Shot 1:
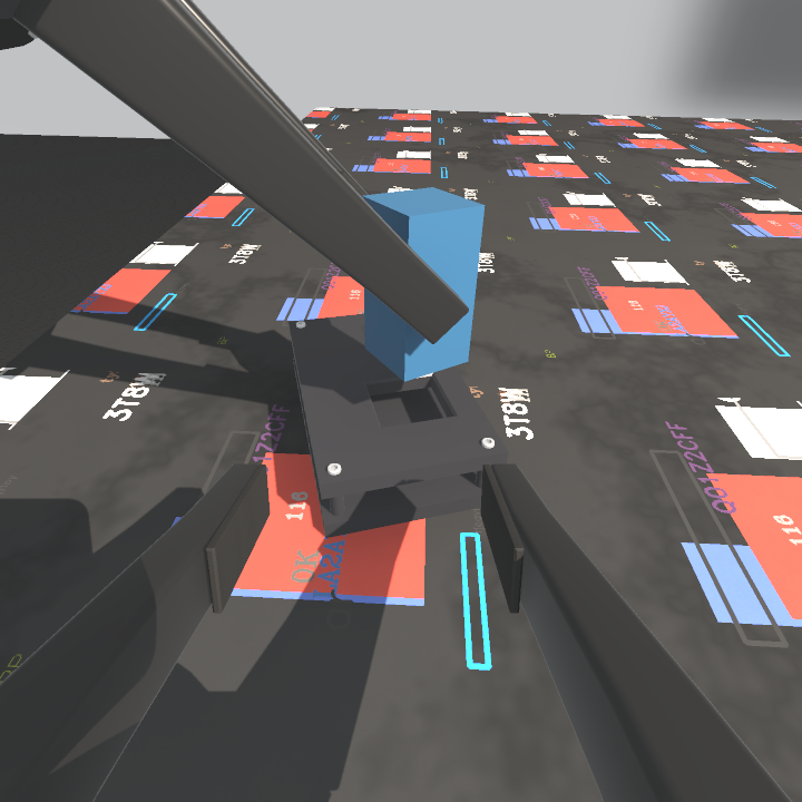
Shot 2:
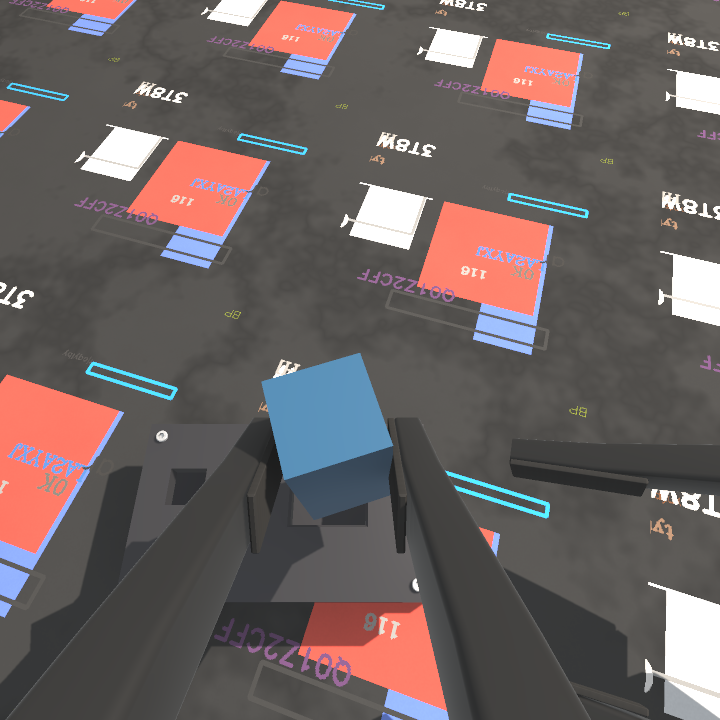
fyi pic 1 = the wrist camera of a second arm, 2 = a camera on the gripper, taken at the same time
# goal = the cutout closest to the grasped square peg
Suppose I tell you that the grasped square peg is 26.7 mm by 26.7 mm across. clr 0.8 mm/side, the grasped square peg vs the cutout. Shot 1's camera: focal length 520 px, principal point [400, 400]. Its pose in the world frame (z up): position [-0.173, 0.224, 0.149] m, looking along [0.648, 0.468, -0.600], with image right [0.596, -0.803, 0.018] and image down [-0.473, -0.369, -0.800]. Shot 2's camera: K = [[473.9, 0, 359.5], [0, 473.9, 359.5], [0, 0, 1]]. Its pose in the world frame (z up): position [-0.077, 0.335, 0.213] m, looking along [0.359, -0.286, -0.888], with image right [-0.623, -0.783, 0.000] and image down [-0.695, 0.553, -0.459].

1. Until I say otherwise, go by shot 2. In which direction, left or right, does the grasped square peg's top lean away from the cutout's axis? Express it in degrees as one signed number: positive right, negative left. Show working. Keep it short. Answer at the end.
Leading end at [341, 469]
50 mm back along its center line: [325, 416]
If it were straight, that would be at [334, 419]
The difference has a component of 8.8 px left
At about 3.96 px/mm, that's 8.8 / 3.96 = 2.2 mm
Its top leans asin(2.2 / 50) = 3° that way, so its leading end points right
Answer: -3
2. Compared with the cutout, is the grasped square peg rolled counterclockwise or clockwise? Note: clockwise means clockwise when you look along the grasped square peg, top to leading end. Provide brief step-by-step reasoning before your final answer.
Across its leading end, its midline runs from [304, 481] to [378, 458]
Matched to the cutout, that would run from [303, 470] to [380, 469]
So it's rolled about 17° counterclockwise
Answer: counterclockwise
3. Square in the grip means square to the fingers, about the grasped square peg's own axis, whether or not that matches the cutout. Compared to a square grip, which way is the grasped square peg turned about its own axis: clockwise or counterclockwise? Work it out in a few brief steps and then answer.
Across its leading end, its midline runs from [304, 481] to [378, 458]
Square in the fingers, that would run from [303, 470] to [380, 469]
So it's rolled about 17° counterclockwise
Answer: counterclockwise
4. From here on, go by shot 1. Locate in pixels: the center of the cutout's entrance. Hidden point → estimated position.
[408, 398]
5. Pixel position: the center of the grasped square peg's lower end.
[415, 354]
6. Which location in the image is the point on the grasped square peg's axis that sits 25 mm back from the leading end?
[418, 288]
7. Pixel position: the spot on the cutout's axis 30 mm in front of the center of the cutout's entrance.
[410, 331]
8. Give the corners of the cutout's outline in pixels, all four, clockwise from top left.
[365, 382], [431, 374], [454, 414], [381, 425]
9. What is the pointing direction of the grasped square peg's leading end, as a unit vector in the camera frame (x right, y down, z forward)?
[-0.02, 0.83, 0.56]
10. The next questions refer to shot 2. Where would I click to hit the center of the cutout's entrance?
[328, 486]
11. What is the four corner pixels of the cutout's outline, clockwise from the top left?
[294, 450], [364, 450], [365, 524], [289, 524]
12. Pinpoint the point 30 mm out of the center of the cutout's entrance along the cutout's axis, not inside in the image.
[323, 466]
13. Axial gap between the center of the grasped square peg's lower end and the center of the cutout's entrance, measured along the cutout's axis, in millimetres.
23.5 mm
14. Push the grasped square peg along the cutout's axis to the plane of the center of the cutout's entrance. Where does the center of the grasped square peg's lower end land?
[343, 485]
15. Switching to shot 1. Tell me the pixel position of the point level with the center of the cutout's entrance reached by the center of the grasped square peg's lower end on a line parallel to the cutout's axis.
[413, 406]
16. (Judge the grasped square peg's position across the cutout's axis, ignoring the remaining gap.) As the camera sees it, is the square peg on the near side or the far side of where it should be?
the near side
